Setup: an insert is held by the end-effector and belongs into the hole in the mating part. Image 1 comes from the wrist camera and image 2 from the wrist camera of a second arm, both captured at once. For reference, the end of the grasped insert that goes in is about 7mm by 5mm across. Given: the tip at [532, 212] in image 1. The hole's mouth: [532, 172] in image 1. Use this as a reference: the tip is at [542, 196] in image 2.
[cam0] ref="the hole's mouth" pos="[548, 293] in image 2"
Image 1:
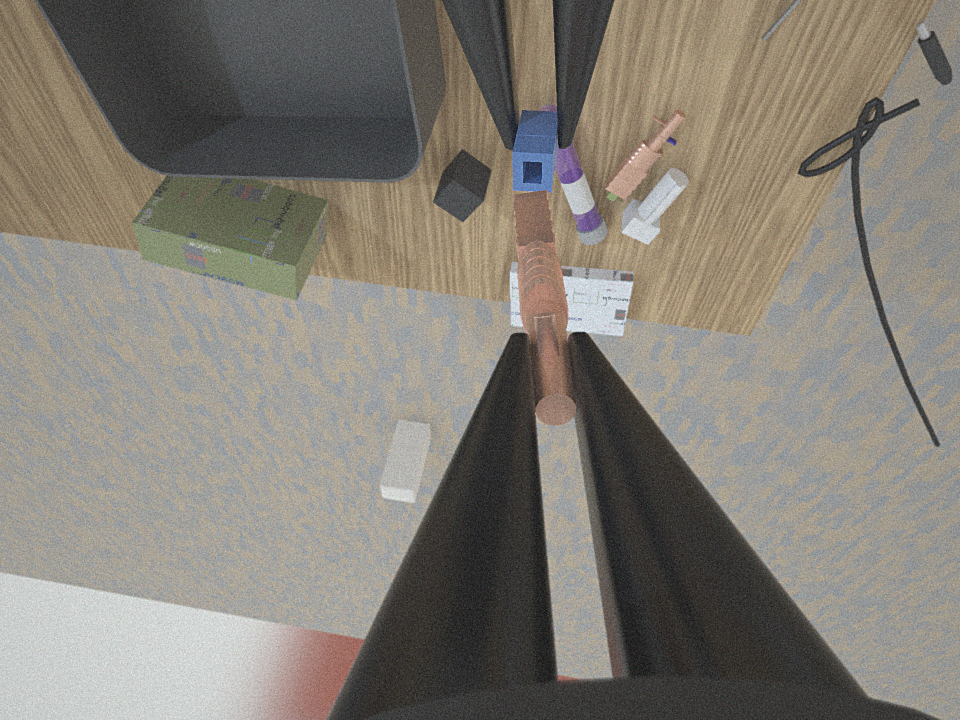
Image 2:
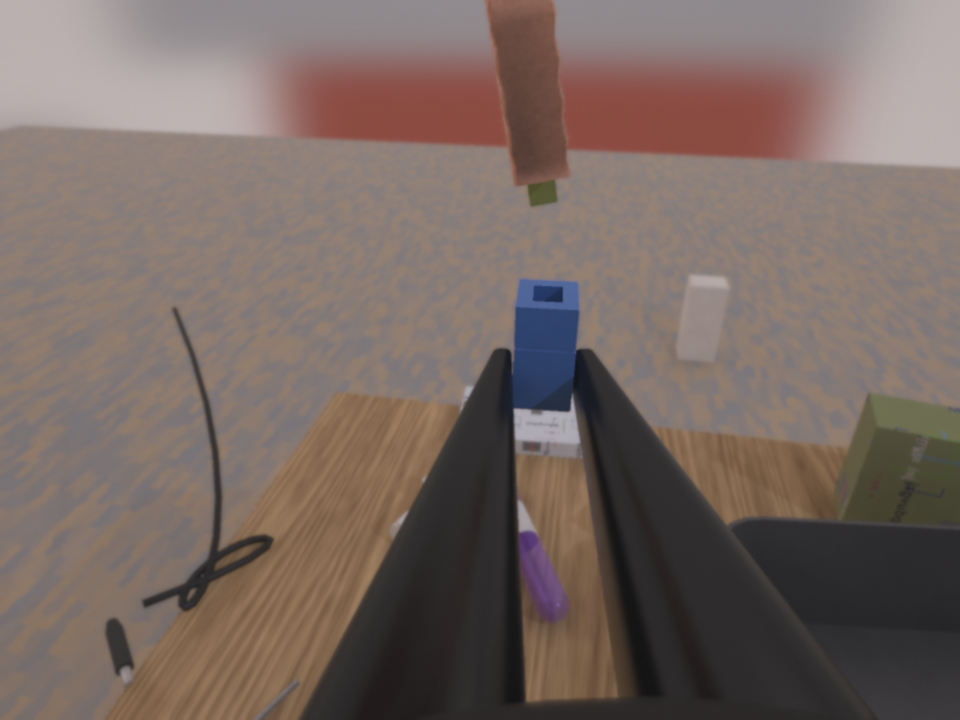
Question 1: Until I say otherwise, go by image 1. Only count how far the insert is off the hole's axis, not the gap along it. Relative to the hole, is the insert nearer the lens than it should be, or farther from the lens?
Nearer

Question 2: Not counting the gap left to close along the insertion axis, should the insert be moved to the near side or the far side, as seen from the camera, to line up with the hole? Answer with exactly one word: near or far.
far

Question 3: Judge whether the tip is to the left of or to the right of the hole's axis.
right

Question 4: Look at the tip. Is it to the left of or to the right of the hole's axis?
right

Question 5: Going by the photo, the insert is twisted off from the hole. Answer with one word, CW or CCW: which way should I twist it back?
CW

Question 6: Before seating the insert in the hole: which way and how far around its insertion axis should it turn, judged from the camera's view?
clockwise 8°

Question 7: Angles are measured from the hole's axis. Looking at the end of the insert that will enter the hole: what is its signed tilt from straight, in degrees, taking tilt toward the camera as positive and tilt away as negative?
-15°

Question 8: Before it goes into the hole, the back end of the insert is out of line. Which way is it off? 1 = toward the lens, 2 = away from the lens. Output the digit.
1

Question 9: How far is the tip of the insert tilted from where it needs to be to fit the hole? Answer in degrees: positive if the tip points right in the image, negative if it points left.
-7°

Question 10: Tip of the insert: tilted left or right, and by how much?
Left by 7°

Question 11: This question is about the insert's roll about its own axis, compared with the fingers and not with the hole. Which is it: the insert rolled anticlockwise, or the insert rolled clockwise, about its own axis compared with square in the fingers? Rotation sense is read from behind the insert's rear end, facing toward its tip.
anticlockwise

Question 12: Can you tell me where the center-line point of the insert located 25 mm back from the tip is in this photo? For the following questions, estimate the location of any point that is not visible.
[537, 254]

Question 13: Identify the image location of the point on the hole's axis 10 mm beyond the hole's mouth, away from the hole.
[528, 192]

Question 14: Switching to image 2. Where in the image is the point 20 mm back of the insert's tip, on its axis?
[528, 88]

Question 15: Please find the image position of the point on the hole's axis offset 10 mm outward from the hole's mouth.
[551, 246]

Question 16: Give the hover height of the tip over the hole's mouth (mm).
20.0 mm

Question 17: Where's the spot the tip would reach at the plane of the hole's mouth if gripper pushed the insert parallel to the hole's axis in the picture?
[536, 294]

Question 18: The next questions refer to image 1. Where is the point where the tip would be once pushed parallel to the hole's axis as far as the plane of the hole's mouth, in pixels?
[539, 171]

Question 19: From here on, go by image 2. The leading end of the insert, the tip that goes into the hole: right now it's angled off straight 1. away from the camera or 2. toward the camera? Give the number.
1

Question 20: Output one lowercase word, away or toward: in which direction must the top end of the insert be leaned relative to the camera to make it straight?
away

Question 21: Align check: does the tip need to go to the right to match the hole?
yes

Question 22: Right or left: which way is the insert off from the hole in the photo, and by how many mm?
Left, 2.3 mm
